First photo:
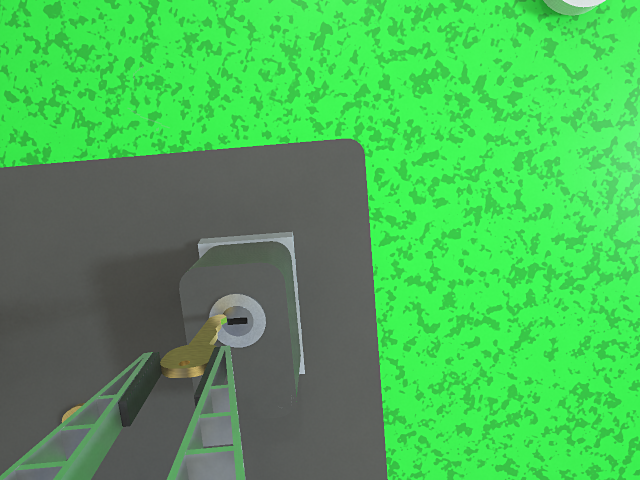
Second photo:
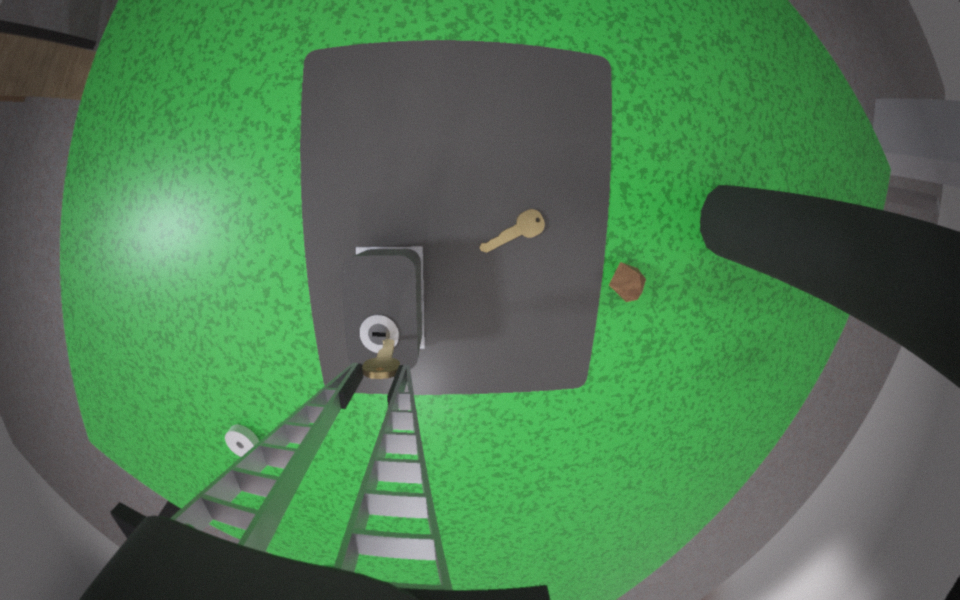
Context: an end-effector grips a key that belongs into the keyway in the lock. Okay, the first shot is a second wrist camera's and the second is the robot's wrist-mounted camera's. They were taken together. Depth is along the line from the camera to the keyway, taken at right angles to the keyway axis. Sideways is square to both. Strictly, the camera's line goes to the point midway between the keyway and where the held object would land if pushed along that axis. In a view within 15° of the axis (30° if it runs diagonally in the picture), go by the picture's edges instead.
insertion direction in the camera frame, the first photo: [0.01, -0.21, 0.98]
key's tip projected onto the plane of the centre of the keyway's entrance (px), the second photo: (389, 339)
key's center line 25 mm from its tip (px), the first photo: (204, 340)
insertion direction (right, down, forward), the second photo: [-0.07, -0.20, 0.98]

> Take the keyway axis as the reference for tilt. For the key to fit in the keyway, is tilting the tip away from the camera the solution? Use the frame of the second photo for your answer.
No

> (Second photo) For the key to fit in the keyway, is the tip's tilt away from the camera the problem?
Yes
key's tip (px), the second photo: (388, 340)
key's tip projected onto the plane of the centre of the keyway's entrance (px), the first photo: (222, 315)

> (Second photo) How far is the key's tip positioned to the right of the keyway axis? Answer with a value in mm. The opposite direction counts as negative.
7.2

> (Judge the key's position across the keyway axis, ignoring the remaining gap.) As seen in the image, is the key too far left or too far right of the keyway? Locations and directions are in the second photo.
Too far right
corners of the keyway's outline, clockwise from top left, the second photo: (371, 332), (385, 332), (386, 336), (372, 336)
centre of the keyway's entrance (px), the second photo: (379, 334)
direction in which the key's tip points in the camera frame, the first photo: [0.07, -0.22, 0.97]
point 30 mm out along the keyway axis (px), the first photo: (224, 349)
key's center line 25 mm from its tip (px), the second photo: (384, 355)

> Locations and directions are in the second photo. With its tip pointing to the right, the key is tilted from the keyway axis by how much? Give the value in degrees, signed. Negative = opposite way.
-3

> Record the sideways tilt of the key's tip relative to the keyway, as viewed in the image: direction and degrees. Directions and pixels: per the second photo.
Left, 3°
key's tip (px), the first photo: (221, 317)
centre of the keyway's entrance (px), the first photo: (237, 321)
